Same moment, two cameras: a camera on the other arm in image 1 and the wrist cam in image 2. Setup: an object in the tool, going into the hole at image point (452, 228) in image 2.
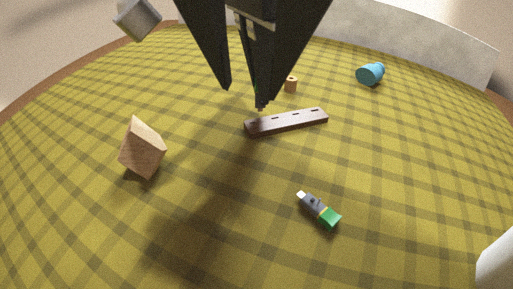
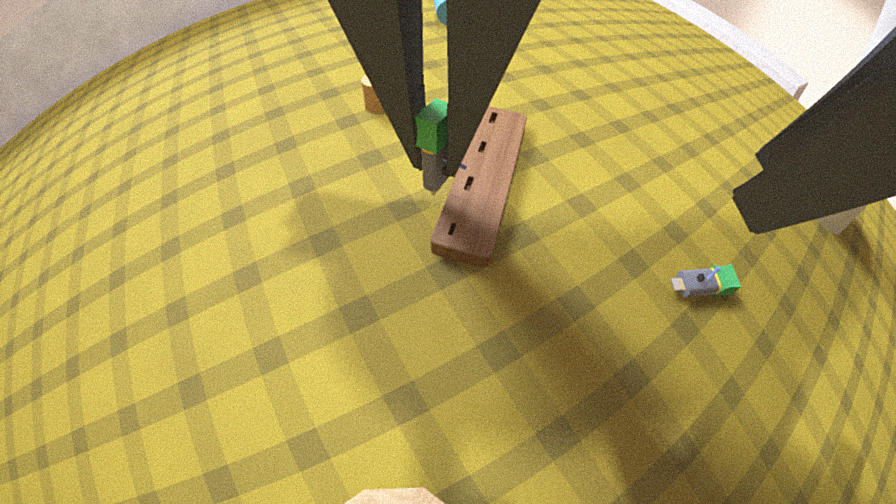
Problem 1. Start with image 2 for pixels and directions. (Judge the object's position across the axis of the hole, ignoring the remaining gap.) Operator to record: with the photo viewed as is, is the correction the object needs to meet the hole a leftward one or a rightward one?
Rightward
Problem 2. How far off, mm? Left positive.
7.5 mm
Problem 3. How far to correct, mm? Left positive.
-7.5 mm
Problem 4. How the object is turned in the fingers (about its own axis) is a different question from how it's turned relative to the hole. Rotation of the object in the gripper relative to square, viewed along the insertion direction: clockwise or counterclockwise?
Clockwise
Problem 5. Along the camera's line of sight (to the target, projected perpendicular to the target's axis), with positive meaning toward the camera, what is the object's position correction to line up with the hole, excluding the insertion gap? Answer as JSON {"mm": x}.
{"mm": 15.9}
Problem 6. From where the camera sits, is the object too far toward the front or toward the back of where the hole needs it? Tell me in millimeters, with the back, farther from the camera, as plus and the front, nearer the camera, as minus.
+15.9 mm
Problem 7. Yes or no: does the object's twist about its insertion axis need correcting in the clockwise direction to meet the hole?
No
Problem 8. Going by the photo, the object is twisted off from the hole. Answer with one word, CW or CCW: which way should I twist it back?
CCW
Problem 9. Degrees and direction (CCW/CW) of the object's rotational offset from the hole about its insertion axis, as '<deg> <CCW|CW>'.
15 CW
